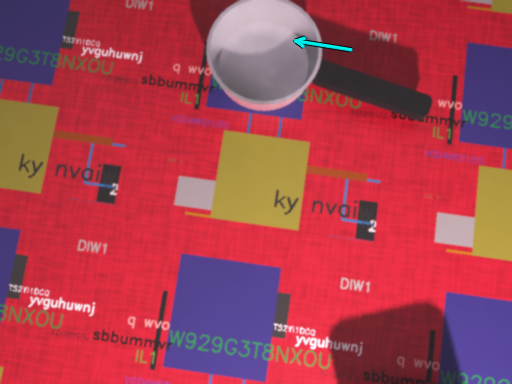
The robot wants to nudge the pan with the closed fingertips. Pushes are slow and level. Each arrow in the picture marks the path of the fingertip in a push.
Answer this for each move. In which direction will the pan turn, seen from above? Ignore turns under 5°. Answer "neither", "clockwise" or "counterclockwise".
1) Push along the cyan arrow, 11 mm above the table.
counterclockwise
